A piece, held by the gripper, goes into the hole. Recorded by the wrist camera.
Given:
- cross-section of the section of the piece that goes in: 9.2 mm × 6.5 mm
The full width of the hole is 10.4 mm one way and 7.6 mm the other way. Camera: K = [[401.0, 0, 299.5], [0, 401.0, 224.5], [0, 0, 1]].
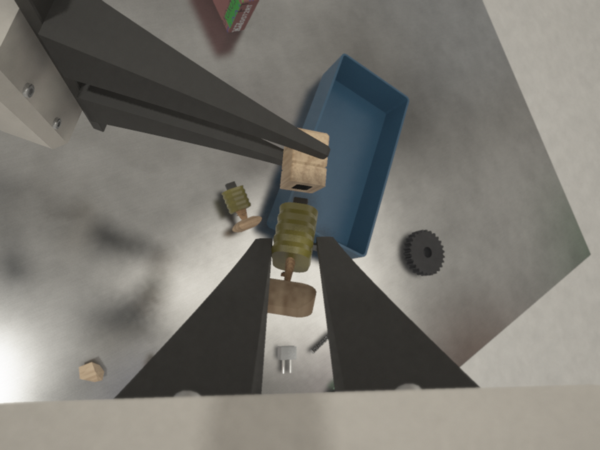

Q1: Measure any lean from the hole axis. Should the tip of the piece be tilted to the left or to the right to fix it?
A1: The tip should be tilted to the left.
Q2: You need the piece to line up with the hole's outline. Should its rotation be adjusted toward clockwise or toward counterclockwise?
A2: It should be adjusted toward clockwise.
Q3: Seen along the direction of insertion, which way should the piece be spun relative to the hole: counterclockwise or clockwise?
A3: It should be spun clockwise.
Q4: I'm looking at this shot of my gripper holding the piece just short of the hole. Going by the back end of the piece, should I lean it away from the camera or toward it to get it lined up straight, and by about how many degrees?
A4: Away from the camera, 20°
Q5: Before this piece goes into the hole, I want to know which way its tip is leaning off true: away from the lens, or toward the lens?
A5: Away from the lens
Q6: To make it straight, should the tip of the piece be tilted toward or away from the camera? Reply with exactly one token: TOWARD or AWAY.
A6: TOWARD
